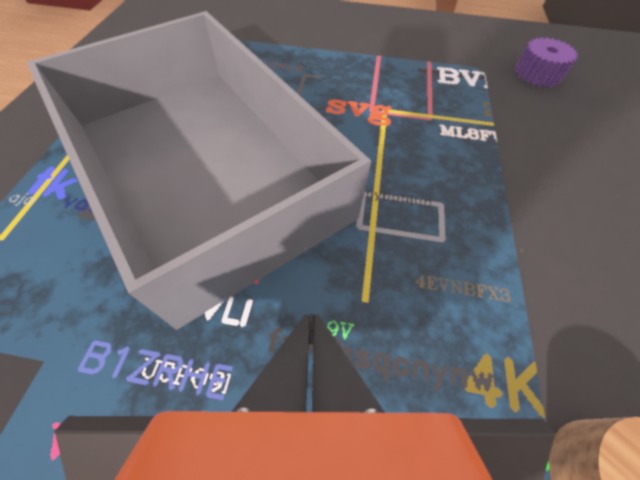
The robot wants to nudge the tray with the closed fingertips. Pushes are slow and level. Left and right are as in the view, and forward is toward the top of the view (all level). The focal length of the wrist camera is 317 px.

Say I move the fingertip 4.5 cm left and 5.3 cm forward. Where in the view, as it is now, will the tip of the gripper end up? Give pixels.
(238, 234)

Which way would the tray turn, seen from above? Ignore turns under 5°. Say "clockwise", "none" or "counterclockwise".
none

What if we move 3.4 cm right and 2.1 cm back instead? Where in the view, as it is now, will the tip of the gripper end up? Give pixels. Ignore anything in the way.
(379, 362)
